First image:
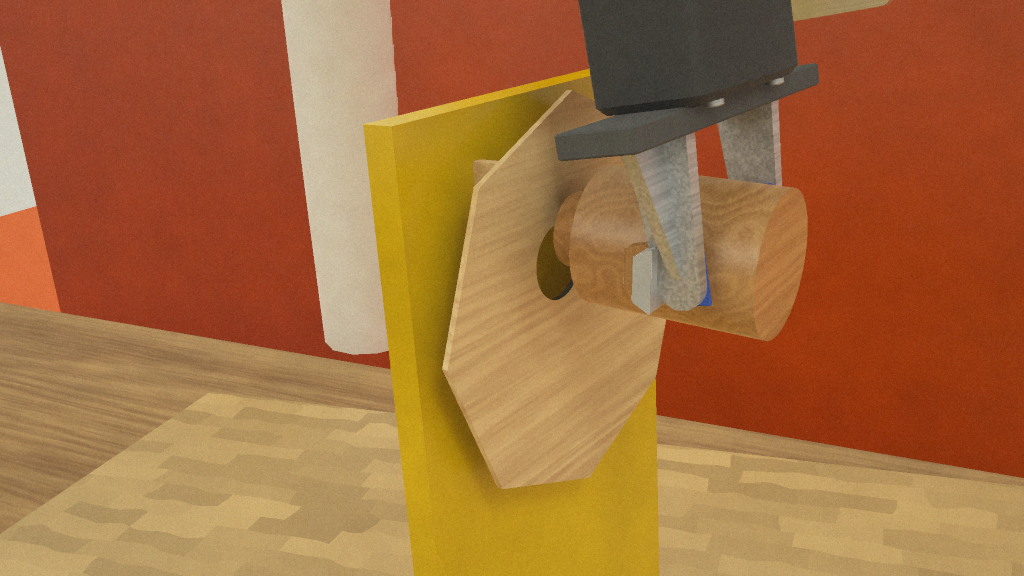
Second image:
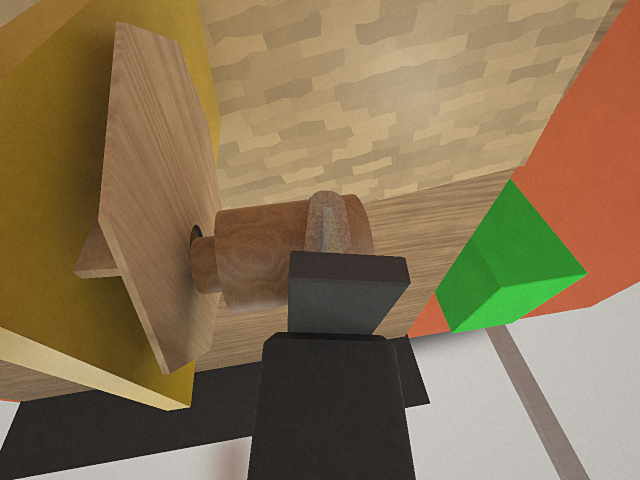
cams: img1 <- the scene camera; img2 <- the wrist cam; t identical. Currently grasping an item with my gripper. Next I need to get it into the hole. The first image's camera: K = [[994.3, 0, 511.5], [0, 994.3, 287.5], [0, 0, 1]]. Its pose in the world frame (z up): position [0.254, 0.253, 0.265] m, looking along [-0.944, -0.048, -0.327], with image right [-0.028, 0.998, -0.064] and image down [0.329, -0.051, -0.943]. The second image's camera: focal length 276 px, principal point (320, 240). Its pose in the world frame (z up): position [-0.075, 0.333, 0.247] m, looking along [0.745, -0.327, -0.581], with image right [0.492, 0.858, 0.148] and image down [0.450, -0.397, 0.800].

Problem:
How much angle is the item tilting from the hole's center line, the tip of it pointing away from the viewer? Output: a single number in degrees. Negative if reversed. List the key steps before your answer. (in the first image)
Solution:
Tip at (571, 228)
50 mm back along its center line: (741, 258)
If it were straight, that would be at (736, 251)
The difference has a component of 6.6 px away from the viewer
At about 1.62 px/mm, that's 6.6 / 1.62 = 4.1 mm
Its back end leans asin(4.1 / 50) = 5° that way, so its tip points toward the viewer
=> -5
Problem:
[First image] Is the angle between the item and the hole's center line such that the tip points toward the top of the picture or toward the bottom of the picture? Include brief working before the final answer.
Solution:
Tip at (571, 228)
50 mm back along its center line: (741, 258)
If it were straight, that would be at (736, 251)
The difference has a component of 5.9 px toward the bottom of the picture
At about 3.94 px/mm, that's 5.9 / 3.94 = 1.5 mm
Its back end leans asin(1.5 / 50) = 2° that way, so its tip points toward the top of the picture
=> up
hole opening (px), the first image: (559, 261)
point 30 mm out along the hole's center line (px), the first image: (652, 276)
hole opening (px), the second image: (198, 252)
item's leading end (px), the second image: (199, 266)
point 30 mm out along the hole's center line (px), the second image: (274, 247)
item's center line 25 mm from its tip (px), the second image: (267, 256)
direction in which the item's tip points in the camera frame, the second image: [-0.98, 0.15, -0.15]
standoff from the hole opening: 2.2 mm
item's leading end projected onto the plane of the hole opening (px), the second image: (193, 266)
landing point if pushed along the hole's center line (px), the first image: (565, 227)
